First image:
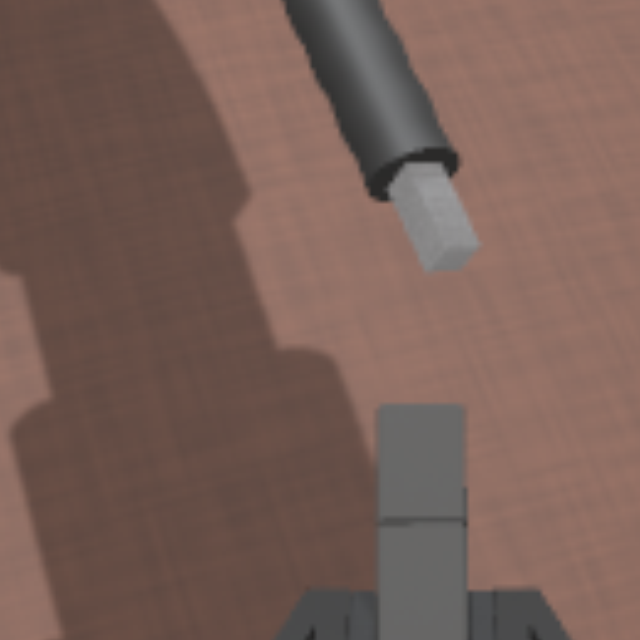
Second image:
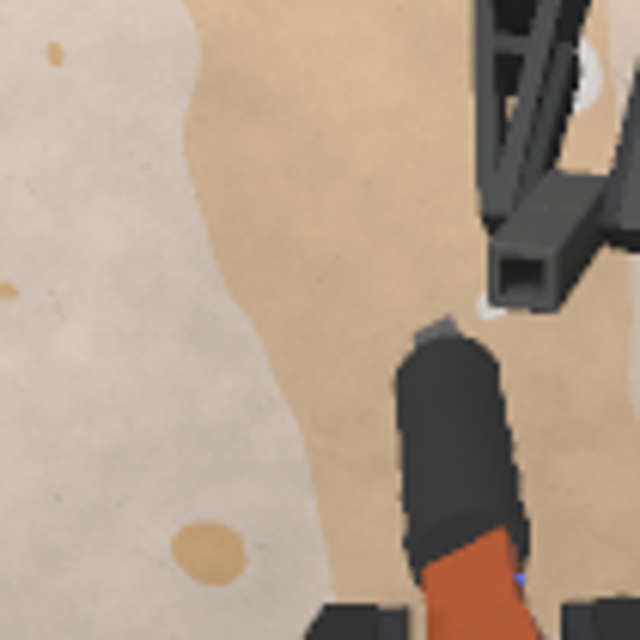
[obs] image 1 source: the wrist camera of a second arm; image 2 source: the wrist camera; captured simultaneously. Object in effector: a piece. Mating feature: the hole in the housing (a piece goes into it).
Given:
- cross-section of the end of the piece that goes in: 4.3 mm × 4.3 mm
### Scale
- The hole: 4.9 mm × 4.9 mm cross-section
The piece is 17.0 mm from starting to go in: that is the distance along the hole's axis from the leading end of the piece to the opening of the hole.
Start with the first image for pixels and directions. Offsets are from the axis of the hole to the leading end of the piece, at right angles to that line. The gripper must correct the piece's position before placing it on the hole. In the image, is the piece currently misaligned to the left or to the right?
To the right

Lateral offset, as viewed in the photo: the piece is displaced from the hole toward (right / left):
Right

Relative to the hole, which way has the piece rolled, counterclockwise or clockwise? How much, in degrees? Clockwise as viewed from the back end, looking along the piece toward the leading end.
Hard to tell from this view: somewhere between 13° counterclockwise and 53° counterclockwise. I'd look again from closer, or from another side.

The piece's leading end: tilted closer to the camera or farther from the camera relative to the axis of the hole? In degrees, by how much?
4° farther

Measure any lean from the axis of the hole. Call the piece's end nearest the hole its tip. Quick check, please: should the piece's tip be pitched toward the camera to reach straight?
Yes
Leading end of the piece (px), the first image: (453, 259)
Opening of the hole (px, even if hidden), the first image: (420, 419)
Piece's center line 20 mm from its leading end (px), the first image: (378, 101)
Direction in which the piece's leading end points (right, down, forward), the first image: [0.38, 0.91, -0.17]
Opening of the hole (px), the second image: (521, 279)
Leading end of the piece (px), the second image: (441, 339)
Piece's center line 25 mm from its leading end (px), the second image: (455, 448)
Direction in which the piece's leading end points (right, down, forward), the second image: [-0.09, -0.55, 0.83]
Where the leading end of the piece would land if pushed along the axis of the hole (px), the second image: (493, 273)
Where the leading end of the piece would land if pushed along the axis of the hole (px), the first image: (455, 418)
